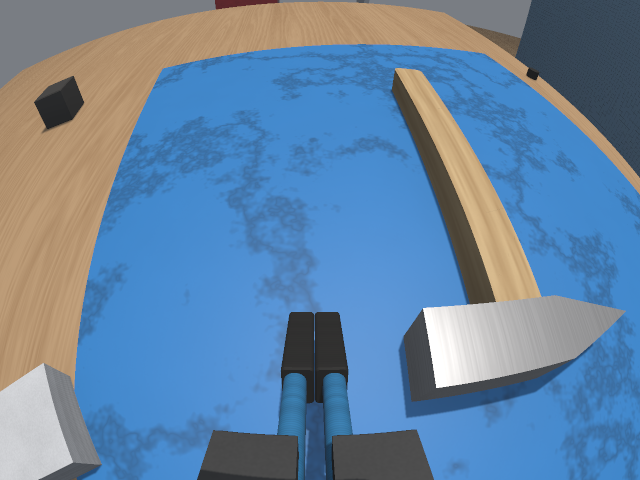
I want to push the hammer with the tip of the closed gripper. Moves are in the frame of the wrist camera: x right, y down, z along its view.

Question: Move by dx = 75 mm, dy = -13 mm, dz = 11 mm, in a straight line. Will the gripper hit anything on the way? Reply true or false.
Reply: true
